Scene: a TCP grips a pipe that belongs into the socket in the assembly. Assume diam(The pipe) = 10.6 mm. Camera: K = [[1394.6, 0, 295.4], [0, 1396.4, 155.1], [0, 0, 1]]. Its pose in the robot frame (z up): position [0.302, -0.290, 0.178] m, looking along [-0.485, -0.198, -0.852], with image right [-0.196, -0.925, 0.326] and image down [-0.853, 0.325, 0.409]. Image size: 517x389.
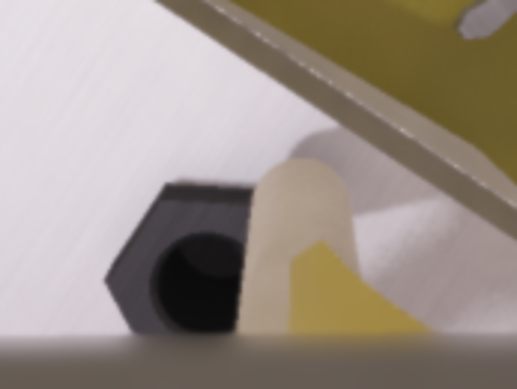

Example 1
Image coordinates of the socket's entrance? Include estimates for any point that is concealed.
(207, 288)
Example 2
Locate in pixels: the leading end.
(301, 205)
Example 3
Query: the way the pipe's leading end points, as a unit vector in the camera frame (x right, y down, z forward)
[0.00, -0.23, 0.97]
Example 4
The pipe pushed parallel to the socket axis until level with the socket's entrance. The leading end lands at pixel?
(301, 197)
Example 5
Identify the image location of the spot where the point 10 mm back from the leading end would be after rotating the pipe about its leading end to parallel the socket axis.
(300, 229)
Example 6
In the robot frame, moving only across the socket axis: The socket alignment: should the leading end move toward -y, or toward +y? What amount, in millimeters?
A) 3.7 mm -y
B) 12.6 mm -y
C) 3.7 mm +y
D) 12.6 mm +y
D
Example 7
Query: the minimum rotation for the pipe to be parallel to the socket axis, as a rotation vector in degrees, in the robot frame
[-1, 1, 0]
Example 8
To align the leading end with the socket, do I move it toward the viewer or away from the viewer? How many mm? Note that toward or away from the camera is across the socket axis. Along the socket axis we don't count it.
12.1 mm away
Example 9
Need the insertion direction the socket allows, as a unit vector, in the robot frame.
[-0.30, -0.27, -0.91]
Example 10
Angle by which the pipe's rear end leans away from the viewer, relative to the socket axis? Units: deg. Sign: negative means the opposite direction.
1
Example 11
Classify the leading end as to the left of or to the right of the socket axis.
Right
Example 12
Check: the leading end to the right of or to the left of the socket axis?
Right
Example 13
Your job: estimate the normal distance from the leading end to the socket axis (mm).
14.9
